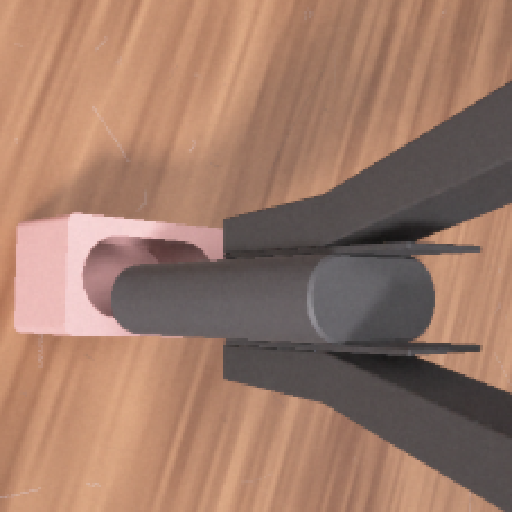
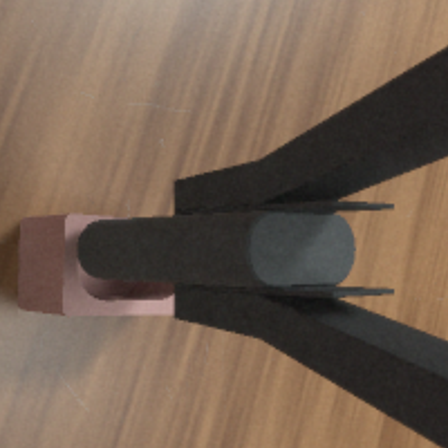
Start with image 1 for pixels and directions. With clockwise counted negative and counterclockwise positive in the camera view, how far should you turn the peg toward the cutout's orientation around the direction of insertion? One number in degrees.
-2°
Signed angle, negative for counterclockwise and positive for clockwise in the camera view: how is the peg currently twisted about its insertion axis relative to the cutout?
-2°
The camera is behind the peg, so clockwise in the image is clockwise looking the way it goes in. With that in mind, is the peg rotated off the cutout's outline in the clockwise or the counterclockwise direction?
It's rotated off in the counterclockwise direction.
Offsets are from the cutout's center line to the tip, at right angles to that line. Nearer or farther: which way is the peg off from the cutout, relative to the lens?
Farther
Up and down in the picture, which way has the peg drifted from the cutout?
Down
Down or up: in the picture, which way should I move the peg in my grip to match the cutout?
up
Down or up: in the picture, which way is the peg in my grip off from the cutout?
down
